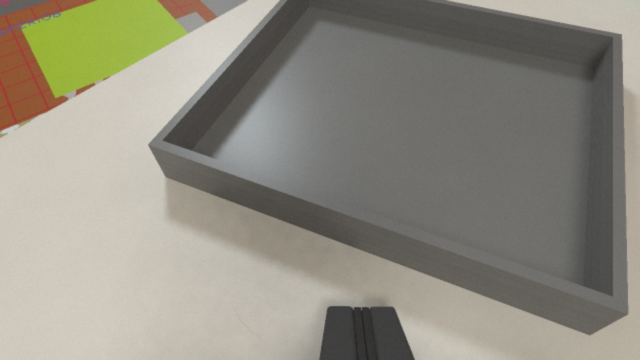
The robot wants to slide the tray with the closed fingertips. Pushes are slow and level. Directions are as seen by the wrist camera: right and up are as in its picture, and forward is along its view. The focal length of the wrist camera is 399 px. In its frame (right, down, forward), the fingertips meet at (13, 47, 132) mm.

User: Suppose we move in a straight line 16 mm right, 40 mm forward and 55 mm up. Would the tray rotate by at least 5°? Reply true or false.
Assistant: false

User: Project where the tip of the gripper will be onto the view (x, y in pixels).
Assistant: (388, 161)

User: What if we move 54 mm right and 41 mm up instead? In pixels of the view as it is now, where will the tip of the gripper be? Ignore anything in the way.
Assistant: (523, 196)
